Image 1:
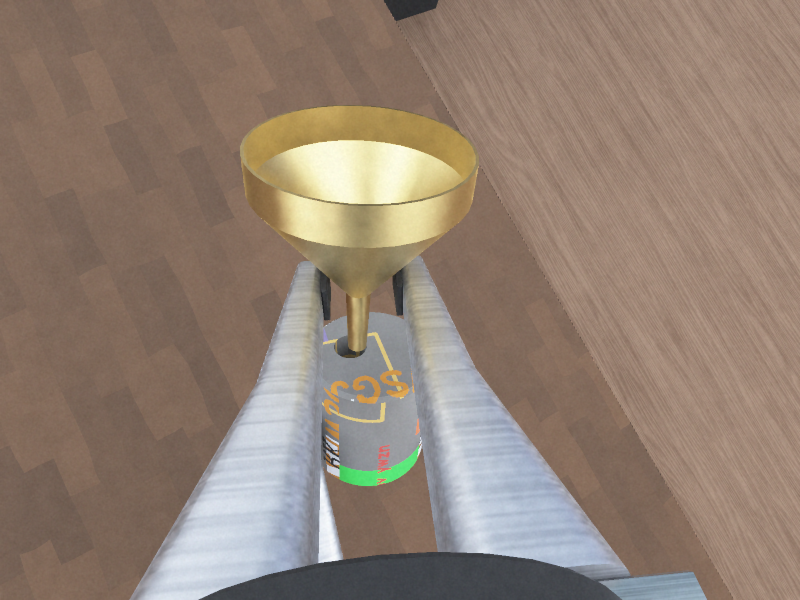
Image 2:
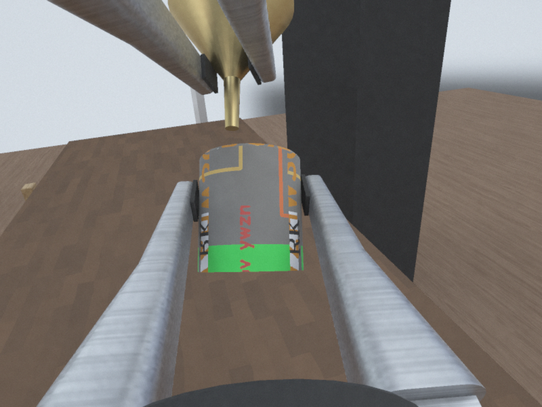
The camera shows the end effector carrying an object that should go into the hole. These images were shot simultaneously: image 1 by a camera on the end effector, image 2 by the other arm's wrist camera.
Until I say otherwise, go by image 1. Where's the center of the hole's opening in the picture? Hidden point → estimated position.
(350,346)

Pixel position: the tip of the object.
(357,344)

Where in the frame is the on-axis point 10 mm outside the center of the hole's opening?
(350,325)

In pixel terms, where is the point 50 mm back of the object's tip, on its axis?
(360,206)

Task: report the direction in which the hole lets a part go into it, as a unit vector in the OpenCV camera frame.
[-0.07, 0.77, 0.63]

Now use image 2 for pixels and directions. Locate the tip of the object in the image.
(231,128)

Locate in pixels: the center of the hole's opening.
(235,161)

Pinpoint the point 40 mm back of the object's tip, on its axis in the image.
(232,43)

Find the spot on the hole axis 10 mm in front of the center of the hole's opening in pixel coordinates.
(235,140)

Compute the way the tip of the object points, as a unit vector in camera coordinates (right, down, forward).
[0.02, 0.98, -0.17]

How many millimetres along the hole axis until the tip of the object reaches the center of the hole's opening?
11.4 mm

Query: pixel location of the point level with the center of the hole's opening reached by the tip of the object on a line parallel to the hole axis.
(231,154)

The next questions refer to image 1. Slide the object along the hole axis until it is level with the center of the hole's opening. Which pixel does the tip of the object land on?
(356,369)

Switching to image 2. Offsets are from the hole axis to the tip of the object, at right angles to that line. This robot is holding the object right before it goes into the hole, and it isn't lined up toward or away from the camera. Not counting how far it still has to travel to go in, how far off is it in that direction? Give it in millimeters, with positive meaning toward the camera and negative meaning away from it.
+10.9 mm

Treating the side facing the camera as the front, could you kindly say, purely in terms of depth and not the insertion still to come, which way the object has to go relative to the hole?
Toward the back
